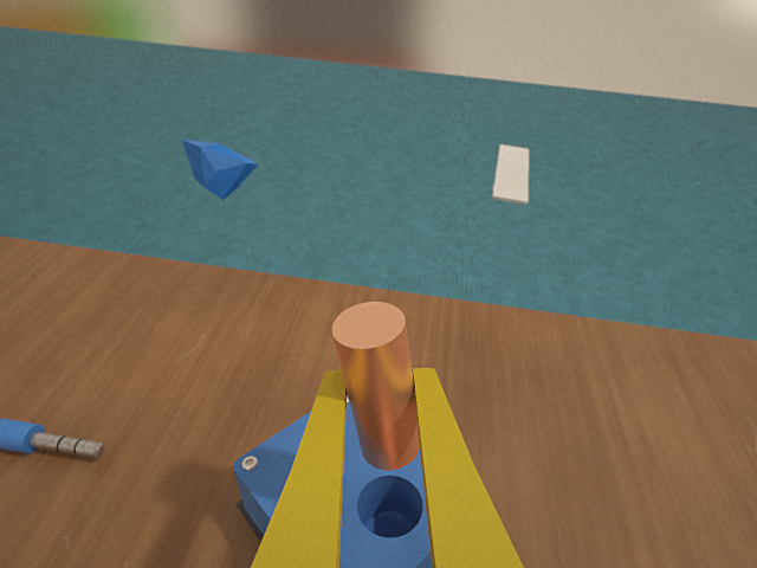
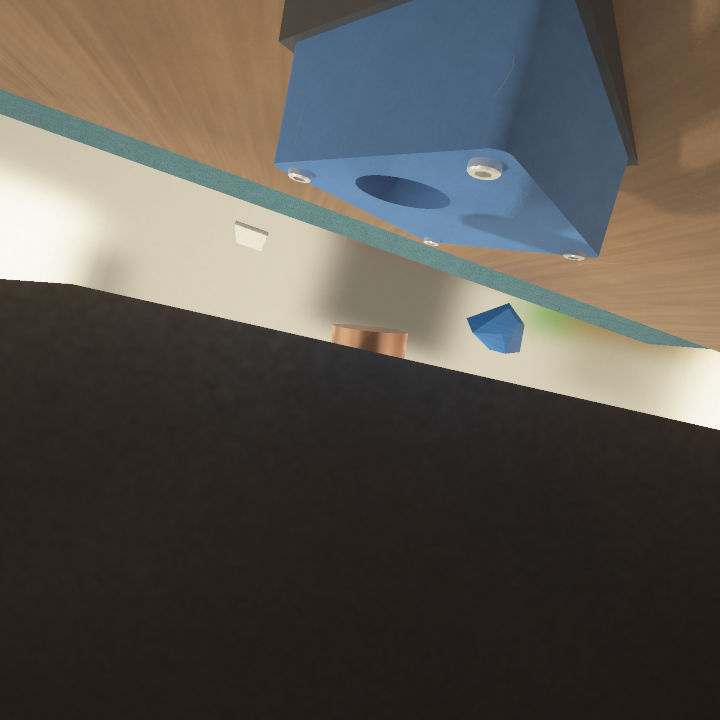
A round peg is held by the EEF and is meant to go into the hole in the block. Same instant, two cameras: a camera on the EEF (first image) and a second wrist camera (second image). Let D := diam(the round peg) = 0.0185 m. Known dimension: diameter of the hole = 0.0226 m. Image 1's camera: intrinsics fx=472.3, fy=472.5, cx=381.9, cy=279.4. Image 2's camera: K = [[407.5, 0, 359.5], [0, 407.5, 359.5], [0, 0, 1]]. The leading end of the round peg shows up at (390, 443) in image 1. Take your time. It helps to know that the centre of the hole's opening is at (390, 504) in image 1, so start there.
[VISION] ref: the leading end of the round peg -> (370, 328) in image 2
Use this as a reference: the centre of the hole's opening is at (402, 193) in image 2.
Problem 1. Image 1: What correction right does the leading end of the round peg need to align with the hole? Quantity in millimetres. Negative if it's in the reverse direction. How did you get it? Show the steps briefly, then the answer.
Tip at (390, 443), hole at (390, 504)
Gap along the axis ≈ 32.3 mm
Pushed straight in, it lands at (390, 504)
Its miss has a component of 0.8 px right
Scale that way ≈ 2.92 px/mm
Offset = 0.8 / 2.92 = 0.3 mm
=> -0.3

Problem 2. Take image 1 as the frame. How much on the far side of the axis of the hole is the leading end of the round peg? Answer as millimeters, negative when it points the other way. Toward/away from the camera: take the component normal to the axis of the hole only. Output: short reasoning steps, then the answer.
Image 1: tip at (390, 443), hole at (390, 504)
Image 2: tip at (370, 328), hole at (402, 193)
Let g be the gap along the axis, d the offset away from image 1's camera, and s the offset to the right in image 1
s ≈ 0.3 mm
In image 1 it looks 16.9 mm out along the axis: 0.52 g + 0.85 d = 16.9
In image 2 it looks 31.3 mm out along the axis: 0.97 g + 0.25 d - 0.02 s = 31.3
Solving: g = 32.2 mm, d = 0.2 mm
=> 0.2

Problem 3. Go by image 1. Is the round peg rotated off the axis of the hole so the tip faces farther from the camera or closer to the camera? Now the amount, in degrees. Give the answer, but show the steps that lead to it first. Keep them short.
If it were straight, the round peg would be seen about 38° from end-on
It's seen about 38° from end-on
Its tail end leans 38 - 38 = 0°
=> 0°

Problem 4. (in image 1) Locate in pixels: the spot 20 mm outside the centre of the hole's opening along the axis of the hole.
(389, 468)

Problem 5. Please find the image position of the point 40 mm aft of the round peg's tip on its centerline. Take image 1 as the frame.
(372, 344)

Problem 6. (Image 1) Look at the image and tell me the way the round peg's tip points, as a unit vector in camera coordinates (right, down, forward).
[0.13, 0.83, 0.55]

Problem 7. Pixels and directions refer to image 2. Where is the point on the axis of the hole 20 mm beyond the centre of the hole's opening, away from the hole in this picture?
(382, 278)

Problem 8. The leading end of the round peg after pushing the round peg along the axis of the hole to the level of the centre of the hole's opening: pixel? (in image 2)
(401, 193)
